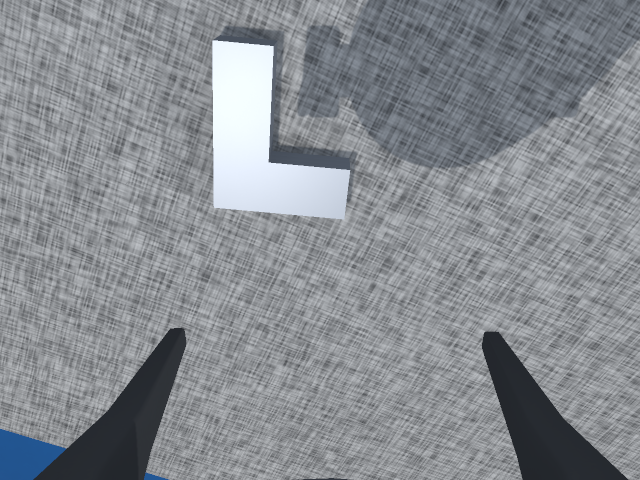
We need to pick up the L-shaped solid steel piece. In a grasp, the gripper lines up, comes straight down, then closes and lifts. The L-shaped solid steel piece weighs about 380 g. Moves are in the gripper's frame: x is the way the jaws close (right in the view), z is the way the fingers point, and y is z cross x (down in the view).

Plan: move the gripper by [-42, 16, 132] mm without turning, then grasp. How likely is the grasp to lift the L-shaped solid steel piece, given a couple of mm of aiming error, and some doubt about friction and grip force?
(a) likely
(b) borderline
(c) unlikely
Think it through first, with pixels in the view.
Open fingertips: [172, 196] and [329, 197]
Their height above the table: 3 mm
Way in: a finger hits the L-shaped solid steel piece at [330, 203].
Answer: c

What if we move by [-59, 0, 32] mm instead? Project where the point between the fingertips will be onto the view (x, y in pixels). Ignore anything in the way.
[153, 273]

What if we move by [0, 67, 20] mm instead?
[332, 447]

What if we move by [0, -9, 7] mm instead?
[333, 295]

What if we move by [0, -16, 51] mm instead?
[333, 204]
